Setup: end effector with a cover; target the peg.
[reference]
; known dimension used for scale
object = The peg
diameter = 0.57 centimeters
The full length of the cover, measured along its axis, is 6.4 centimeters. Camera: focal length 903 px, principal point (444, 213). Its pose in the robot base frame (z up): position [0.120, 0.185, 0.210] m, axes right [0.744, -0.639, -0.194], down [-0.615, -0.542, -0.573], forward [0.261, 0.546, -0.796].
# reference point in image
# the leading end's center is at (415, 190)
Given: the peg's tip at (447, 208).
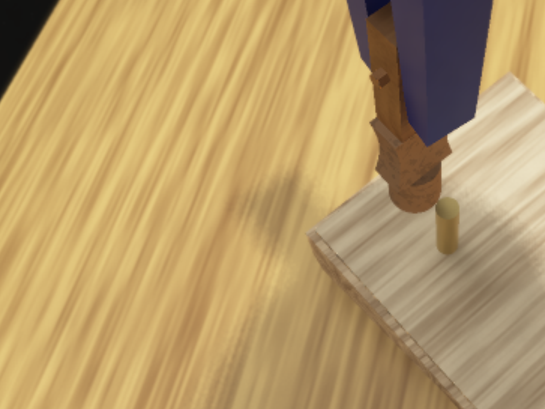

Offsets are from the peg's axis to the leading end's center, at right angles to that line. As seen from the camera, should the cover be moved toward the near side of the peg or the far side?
near
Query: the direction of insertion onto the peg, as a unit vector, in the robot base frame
[0.00, 0.29, -0.96]
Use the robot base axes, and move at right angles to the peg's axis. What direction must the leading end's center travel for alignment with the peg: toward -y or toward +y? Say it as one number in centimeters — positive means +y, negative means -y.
-0.61
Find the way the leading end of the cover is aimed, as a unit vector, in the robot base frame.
[-0.04, 0.27, -0.96]
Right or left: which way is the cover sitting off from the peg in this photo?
left
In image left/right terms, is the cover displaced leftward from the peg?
Yes
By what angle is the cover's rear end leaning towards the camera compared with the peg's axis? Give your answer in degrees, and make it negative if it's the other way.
-3
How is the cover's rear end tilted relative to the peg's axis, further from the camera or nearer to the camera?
Further
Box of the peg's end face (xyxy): [435, 197, 459, 219]
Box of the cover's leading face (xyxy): [388, 167, 441, 213]
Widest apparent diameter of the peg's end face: 24 px
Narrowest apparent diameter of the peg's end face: 22 px
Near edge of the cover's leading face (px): (415, 213)
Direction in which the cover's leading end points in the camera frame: [-0.01, 0.43, 0.90]
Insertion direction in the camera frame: [0.00, 0.39, 0.92]
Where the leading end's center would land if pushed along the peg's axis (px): (415, 201)
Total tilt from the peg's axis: 3 deg
